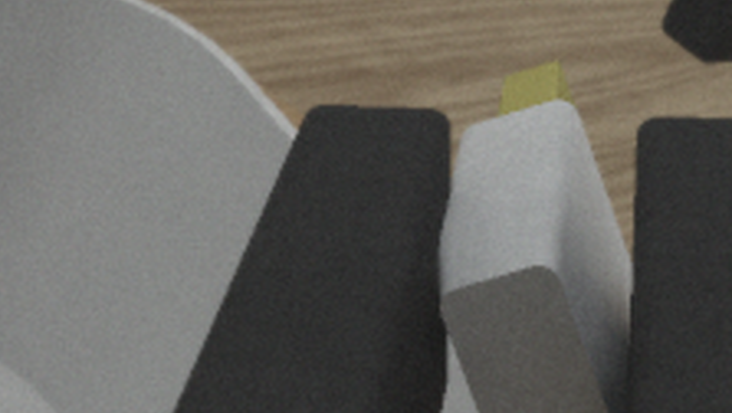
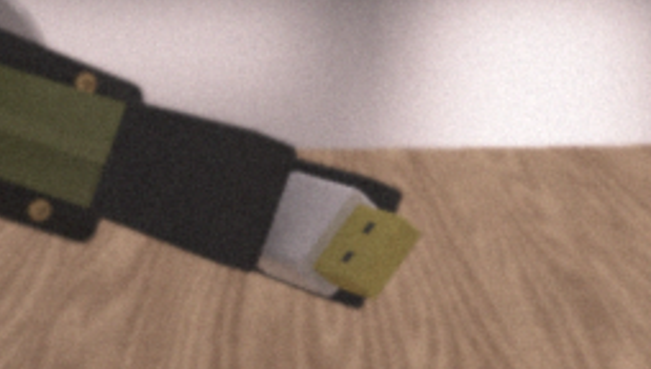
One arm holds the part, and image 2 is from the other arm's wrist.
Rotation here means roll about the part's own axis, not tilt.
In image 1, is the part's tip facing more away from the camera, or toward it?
away
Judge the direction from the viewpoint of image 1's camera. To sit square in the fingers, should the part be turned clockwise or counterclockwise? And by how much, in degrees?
20 deg clockwise
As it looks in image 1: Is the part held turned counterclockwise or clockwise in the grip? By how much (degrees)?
20 deg counterclockwise
